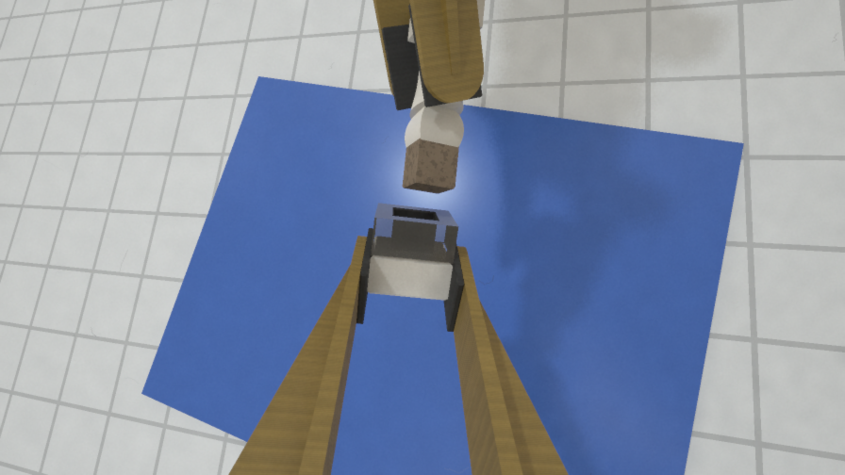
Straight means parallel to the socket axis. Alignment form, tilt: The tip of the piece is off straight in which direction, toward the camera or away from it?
The tip is off straight by 18° toward the camera.
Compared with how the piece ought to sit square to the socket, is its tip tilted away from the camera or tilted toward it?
Toward it
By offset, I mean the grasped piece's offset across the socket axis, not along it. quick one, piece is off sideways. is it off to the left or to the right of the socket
to the right
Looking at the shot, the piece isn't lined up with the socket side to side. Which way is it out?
Right
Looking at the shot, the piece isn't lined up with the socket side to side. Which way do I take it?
Left
